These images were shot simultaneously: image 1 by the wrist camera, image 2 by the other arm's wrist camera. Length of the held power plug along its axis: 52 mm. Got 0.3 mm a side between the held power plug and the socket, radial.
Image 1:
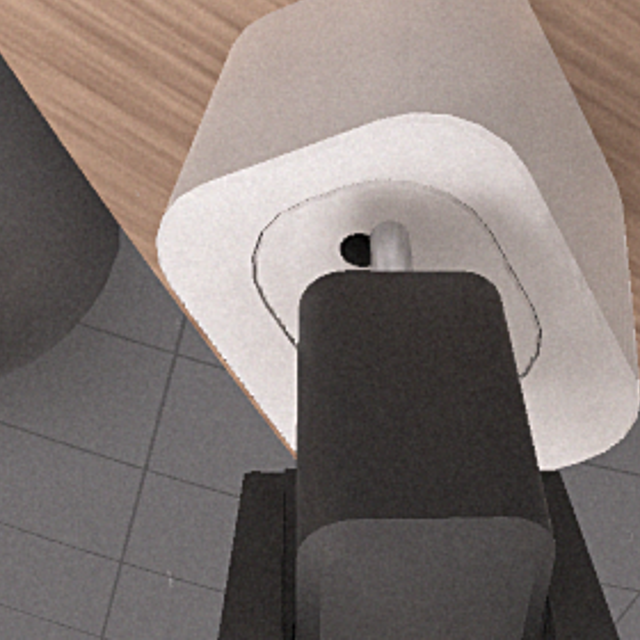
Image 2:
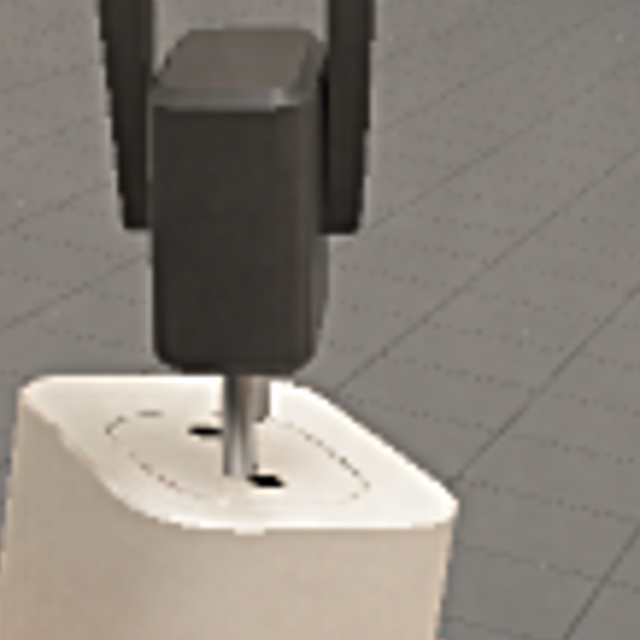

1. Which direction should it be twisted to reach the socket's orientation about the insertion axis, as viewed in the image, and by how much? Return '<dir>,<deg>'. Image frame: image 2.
counterclockwise,29

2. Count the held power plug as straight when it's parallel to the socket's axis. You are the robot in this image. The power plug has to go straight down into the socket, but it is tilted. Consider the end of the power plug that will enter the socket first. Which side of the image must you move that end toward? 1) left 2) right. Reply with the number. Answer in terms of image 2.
1

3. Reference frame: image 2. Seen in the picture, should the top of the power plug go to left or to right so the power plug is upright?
right

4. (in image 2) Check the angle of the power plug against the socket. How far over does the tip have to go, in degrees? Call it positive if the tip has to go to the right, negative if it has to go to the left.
-9°

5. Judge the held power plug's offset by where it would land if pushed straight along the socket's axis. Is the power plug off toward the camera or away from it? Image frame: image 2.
toward

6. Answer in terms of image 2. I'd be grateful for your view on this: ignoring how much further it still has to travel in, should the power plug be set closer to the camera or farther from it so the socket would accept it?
farther

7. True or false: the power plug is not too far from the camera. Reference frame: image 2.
True

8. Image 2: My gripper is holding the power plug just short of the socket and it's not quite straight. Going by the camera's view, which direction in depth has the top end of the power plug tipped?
Toward the camera

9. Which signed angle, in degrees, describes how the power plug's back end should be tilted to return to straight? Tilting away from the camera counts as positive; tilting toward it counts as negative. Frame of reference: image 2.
+5°

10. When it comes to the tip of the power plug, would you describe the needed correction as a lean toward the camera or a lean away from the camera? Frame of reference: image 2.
Toward

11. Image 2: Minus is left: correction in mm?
-1 mm

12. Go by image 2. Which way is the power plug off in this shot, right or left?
It's off to the right.

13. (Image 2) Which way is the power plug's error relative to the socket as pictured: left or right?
Right
